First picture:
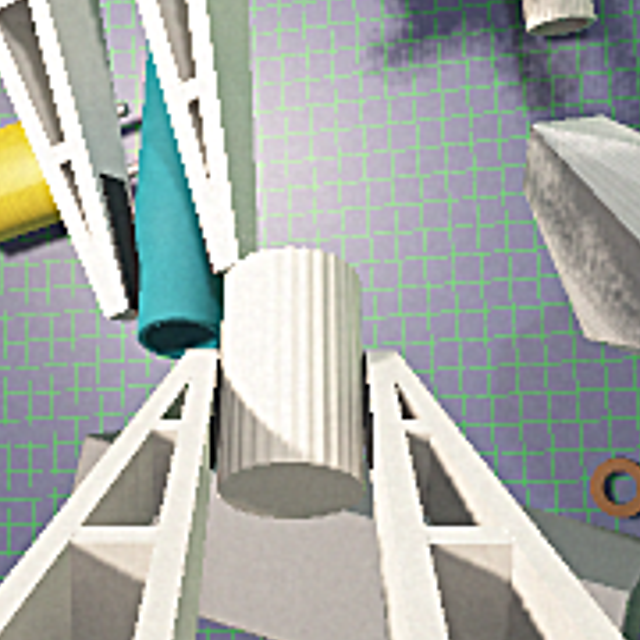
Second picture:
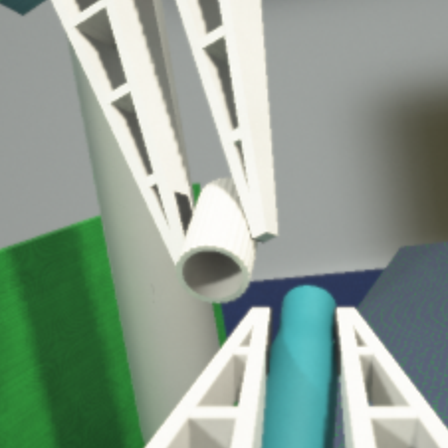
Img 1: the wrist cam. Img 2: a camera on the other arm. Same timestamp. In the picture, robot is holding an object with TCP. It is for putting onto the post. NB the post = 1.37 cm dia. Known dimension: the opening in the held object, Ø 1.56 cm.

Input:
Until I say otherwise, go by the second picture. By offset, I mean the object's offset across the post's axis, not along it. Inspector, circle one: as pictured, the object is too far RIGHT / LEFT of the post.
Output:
Left
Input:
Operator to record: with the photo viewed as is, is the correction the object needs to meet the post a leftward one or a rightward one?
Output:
Rightward
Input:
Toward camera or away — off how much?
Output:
2.8 mm toward the camera.
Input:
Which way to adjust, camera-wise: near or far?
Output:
Far.
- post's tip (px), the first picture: (181, 339)
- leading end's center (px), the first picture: (292, 283)
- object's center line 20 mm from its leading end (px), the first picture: (291, 412)
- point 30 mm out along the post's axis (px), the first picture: (170, 527)
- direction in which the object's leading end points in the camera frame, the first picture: [0.00, -0.82, 0.57]
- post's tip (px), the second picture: (309, 305)
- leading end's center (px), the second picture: (212, 274)
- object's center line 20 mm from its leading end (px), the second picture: (225, 228)
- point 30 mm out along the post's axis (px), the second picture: (317, 235)
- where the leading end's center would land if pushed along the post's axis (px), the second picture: (211, 278)
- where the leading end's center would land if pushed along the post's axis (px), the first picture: (292, 274)
